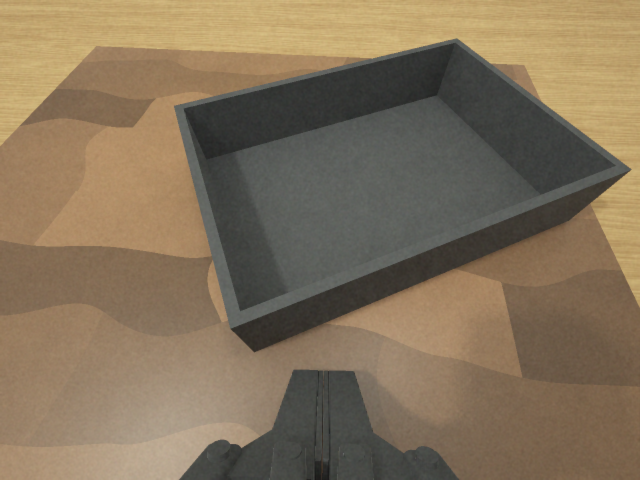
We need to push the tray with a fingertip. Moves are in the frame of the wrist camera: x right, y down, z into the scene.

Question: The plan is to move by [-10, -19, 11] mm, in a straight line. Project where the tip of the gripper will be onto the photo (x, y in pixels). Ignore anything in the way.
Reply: [296, 322]

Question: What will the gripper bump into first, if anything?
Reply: The tray

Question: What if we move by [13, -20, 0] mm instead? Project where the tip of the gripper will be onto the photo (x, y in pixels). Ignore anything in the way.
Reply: [362, 327]
